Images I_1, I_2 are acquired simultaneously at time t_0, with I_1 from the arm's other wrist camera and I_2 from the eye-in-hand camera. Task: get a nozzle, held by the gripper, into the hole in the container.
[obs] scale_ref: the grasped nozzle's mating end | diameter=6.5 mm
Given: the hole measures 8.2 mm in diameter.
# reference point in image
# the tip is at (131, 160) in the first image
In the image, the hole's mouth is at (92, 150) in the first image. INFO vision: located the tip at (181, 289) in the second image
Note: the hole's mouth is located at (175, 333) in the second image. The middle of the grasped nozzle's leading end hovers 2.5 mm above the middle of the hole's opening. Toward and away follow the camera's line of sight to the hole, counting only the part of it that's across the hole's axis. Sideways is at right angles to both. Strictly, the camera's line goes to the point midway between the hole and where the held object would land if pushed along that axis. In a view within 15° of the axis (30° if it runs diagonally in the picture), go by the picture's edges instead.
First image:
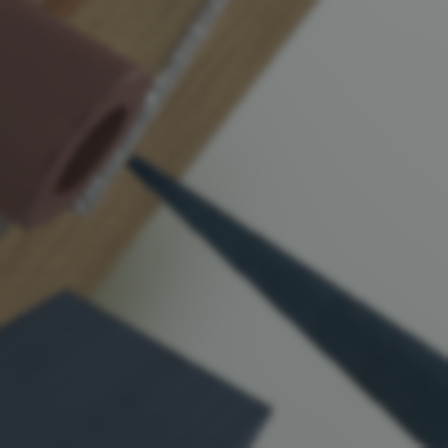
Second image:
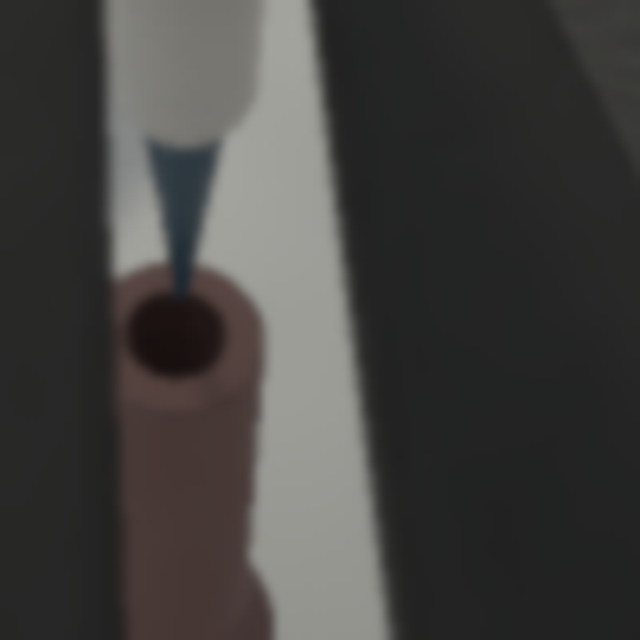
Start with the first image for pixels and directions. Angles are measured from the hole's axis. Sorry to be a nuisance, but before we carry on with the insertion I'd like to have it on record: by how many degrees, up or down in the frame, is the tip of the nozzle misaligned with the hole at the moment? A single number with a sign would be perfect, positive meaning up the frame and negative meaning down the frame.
+6°
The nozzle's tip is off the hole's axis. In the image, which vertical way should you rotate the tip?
Down
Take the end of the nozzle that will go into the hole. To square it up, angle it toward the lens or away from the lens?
Toward the lens
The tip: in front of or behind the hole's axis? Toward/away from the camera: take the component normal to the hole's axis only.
Behind
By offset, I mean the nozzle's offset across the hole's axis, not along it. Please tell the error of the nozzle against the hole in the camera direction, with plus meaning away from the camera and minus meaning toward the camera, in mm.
+2.3 mm
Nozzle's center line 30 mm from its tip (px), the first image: (400, 372)
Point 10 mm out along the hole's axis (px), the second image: (177, 258)
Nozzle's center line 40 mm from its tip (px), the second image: (185, 70)
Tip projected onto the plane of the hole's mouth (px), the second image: (180, 307)
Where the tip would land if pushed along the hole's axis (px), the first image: (105, 145)
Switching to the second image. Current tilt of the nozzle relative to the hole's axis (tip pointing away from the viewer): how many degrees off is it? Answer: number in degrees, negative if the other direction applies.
+15
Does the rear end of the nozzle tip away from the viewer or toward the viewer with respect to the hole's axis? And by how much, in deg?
Toward, 15 deg
